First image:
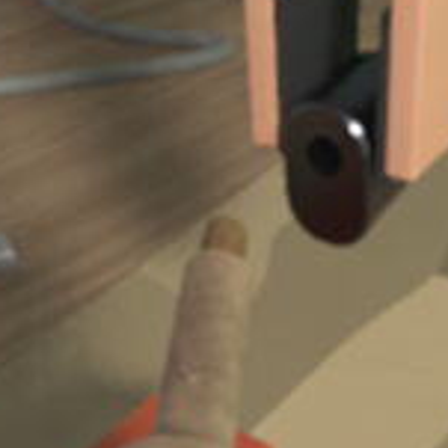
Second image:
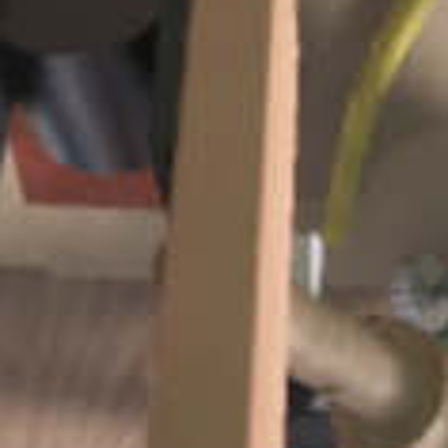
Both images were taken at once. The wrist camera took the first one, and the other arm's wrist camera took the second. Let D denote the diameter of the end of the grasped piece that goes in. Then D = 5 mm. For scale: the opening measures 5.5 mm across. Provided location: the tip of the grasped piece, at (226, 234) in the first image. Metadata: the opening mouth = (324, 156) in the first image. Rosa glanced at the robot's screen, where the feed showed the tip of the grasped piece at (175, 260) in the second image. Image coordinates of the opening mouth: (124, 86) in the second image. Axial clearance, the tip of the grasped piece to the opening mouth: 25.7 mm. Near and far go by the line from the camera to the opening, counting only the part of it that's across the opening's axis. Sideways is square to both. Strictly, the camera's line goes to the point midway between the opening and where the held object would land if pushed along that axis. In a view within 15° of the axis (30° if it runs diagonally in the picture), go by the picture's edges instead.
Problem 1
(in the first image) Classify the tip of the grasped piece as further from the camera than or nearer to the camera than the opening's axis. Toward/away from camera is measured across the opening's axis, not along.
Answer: Nearer

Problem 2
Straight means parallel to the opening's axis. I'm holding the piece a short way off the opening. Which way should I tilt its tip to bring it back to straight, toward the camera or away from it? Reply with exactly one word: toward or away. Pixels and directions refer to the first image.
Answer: toward

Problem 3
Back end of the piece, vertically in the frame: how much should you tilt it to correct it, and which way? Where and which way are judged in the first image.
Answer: 18°, up

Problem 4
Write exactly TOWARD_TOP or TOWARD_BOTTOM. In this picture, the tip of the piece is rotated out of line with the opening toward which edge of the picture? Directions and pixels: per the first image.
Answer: TOWARD_TOP
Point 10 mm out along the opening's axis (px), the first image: (288, 192)
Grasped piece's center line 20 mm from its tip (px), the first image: (208, 342)
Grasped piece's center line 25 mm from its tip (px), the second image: (312, 341)
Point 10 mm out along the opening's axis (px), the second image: (144, 146)
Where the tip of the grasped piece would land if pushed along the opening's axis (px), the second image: (131, 128)
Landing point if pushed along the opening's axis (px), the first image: (329, 133)

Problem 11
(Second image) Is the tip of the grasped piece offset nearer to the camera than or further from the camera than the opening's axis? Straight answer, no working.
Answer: Nearer

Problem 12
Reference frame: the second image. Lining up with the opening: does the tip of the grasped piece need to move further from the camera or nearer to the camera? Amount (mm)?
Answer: Further, 3.3 mm
